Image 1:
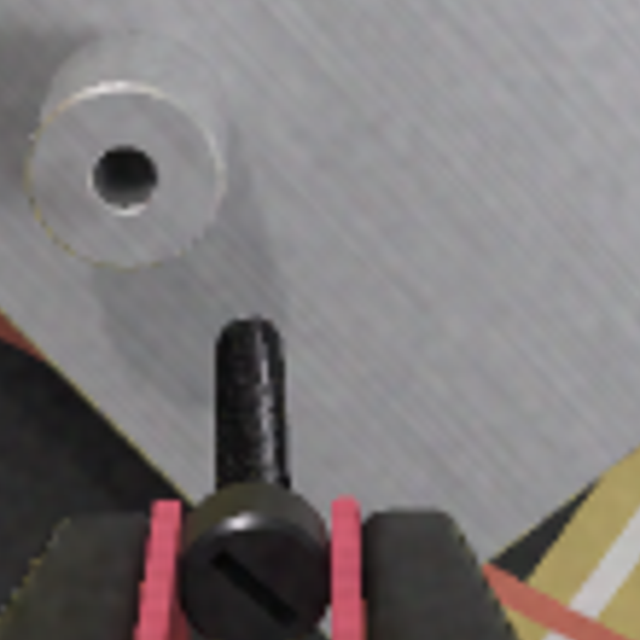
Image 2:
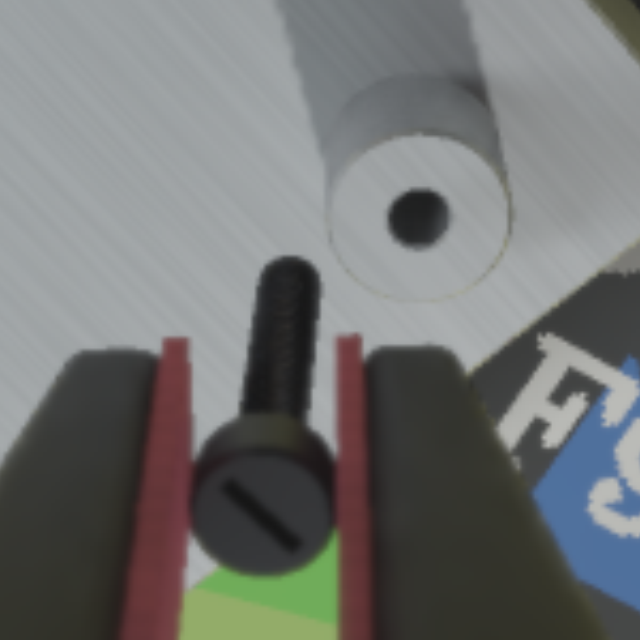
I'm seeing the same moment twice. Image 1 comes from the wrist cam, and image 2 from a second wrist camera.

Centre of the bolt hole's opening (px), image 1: (123, 179)
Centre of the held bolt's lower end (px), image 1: (249, 345)
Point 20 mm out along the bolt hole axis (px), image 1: (98, 297)
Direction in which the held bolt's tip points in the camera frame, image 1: [-0.04, -0.42, 0.91]
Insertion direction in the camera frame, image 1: [-0.01, -0.43, 0.90]
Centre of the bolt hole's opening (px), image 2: (419, 219)
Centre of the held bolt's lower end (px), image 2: (290, 283)
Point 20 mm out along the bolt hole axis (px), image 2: (431, 337)
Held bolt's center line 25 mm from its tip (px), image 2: (267, 473)
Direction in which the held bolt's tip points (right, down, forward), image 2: [0.03, -0.38, 0.92]
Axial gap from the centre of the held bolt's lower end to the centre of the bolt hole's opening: 19.3 mm
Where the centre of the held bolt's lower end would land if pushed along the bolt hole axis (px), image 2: (293, 173)
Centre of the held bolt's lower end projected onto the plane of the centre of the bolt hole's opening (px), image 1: (257, 227)
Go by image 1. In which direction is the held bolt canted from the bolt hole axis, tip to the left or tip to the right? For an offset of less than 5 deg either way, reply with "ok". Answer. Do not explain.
ok
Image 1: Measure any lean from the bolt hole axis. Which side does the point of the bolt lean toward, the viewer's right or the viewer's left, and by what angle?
The viewer's left, 2°
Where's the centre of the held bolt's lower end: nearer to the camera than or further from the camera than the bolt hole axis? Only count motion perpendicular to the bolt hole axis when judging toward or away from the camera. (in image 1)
Further
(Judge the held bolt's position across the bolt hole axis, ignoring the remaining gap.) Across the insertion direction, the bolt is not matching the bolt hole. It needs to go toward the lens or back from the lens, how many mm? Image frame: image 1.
Toward the lens, 2.0 mm.
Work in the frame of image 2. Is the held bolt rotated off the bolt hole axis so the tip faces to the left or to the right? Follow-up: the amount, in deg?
Right, 2 deg
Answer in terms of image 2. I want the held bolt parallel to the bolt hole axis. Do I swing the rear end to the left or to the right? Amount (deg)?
Right, 2 deg
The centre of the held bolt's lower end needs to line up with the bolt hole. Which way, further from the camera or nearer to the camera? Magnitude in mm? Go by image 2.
Further, 3.7 mm
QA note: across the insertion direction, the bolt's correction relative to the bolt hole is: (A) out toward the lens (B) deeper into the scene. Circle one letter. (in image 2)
B
